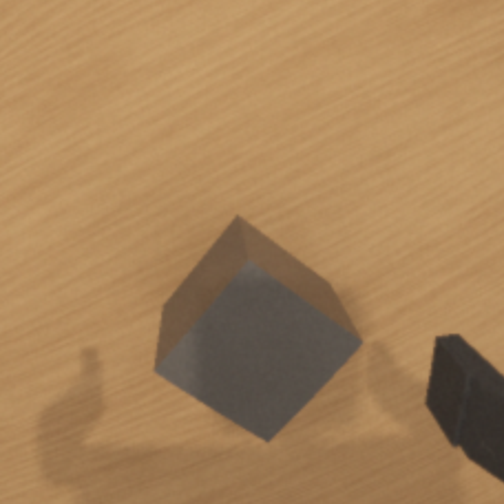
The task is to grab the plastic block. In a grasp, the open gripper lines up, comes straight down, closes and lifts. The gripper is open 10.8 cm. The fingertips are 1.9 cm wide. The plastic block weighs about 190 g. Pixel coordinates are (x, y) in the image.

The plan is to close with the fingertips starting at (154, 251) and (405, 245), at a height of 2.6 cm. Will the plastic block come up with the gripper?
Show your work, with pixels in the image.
Way in: clear.
The fingers overlap it by 3.7 cm from their tips.
They meet a corner or a slope.
That's too steep for friction to hold.
Answer: No
